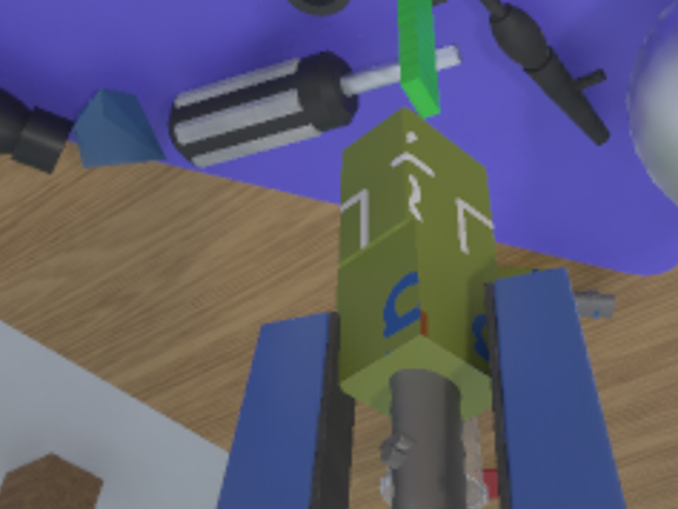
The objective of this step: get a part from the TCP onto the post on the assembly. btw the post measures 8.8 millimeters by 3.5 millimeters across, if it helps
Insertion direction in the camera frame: [-0.04, -0.65, 0.76]
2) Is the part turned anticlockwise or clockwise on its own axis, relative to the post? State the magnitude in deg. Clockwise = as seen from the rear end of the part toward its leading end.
Anticlockwise, 19°
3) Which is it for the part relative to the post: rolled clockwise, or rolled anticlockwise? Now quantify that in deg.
Anticlockwise, 19°
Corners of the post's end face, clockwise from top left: (406, 89), (417, 85), (434, 114), (424, 118)
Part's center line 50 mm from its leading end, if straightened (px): (428, 446)
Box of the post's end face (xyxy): [406, 85, 434, 118]
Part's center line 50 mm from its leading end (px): (428, 446)
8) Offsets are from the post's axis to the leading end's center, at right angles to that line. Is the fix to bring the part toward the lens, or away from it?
Away from the lens, 3.9 mm.
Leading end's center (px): (414, 160)
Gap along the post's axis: 18.2 mm
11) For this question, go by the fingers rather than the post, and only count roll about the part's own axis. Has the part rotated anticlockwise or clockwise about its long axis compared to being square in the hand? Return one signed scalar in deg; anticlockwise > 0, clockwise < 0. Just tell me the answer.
29
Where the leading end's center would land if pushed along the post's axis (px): (411, 85)
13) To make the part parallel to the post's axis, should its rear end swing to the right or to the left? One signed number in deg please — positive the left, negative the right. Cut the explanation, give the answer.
0
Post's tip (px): (420, 102)
